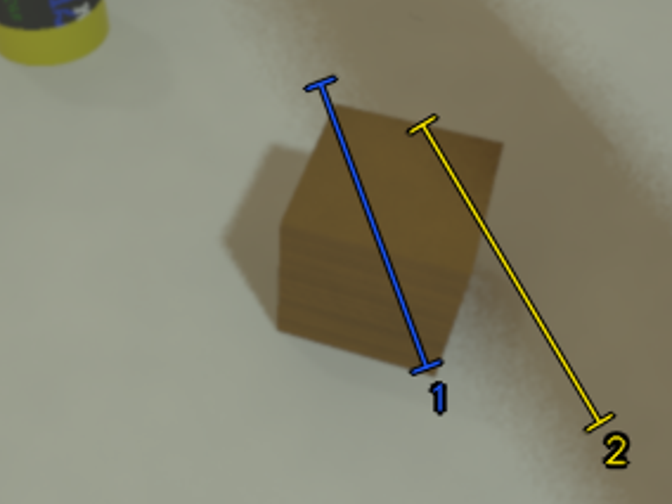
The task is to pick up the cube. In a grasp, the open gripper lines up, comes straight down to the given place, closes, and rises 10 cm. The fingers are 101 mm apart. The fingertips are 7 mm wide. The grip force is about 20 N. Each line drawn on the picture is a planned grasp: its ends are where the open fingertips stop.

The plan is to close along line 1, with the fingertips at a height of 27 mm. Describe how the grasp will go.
It's held firmly, and lifts cleanly.
